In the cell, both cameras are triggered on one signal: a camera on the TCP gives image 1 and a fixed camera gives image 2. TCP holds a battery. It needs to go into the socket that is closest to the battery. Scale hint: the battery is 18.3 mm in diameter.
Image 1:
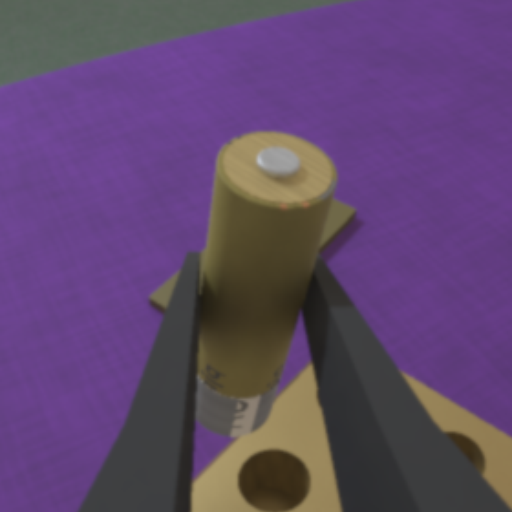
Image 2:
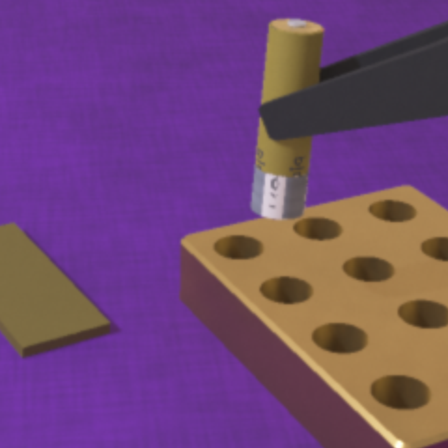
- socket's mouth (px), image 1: (274, 480)
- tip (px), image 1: (230, 401)
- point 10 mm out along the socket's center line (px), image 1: (276, 462)
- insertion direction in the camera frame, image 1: [0.00, 0.72, 0.70]
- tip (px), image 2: (277, 210)
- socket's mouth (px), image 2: (286, 290)
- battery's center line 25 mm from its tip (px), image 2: (284, 140)
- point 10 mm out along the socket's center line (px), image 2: (287, 264)
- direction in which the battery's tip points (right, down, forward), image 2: [-0.09, 0.98, 0.20]
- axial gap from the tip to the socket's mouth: 0.0365 m
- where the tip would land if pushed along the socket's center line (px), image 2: (273, 305)
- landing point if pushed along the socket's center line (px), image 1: (228, 478)
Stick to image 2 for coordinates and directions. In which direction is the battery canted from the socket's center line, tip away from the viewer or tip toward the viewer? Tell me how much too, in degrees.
toward, 5°
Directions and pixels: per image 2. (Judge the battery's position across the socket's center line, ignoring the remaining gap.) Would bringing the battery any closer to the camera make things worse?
Yes
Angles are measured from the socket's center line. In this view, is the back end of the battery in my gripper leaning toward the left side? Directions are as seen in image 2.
No
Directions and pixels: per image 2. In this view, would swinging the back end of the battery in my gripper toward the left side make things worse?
No
